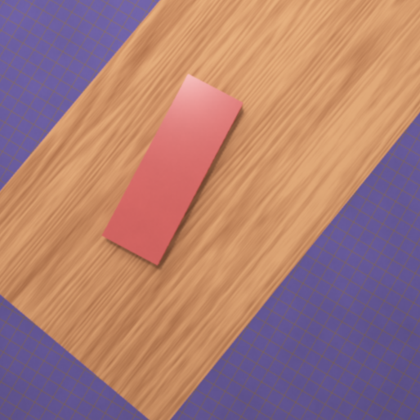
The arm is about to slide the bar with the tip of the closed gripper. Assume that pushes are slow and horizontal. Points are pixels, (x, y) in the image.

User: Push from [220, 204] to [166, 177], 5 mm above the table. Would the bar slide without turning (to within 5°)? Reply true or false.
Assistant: false
